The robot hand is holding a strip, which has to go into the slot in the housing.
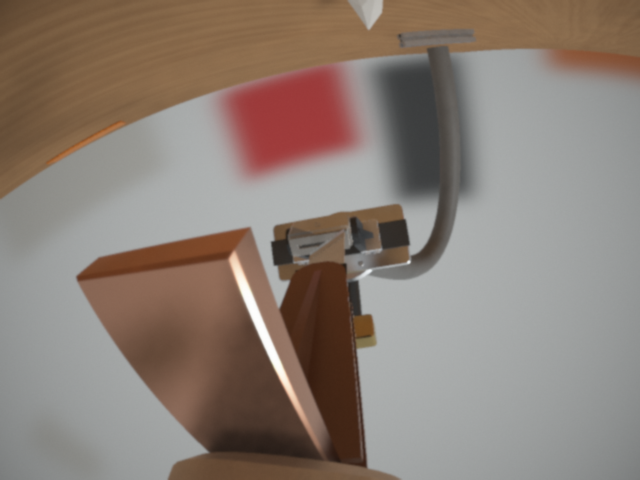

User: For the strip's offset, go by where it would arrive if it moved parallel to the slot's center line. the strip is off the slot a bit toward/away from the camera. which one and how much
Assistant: toward, 5.3 mm
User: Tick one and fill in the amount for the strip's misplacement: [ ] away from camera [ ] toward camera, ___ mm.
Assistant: Toward camera, 5.3 mm
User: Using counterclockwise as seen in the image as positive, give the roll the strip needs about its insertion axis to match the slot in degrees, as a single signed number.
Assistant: -28
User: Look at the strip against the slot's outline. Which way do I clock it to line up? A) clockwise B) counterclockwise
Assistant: A
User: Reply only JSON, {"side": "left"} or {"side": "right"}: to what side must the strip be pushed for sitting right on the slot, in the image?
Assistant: {"side": "left"}
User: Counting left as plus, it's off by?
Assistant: -4.5 mm
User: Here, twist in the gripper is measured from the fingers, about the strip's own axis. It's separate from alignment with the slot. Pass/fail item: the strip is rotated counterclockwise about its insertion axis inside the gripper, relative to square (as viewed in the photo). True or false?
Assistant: True
